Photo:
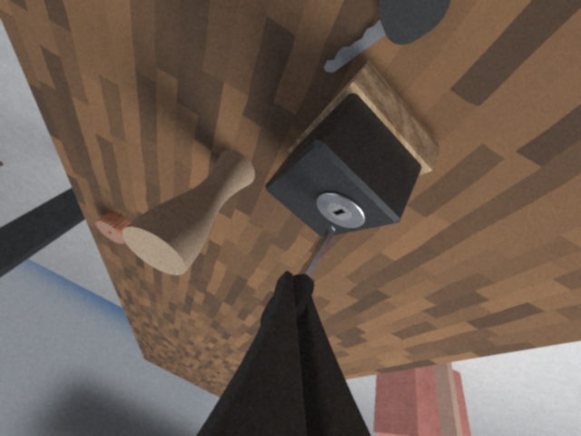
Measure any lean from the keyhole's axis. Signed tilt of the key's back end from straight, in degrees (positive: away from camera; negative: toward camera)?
-8°
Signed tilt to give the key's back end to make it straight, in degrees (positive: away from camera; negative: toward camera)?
+8°
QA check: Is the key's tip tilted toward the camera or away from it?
The tip is tilted 8° away from the camera.
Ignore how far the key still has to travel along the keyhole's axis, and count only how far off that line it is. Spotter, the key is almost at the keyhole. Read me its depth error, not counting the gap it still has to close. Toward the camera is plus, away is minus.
-3.2 mm
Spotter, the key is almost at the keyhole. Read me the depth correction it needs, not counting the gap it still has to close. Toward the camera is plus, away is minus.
+3.2 mm
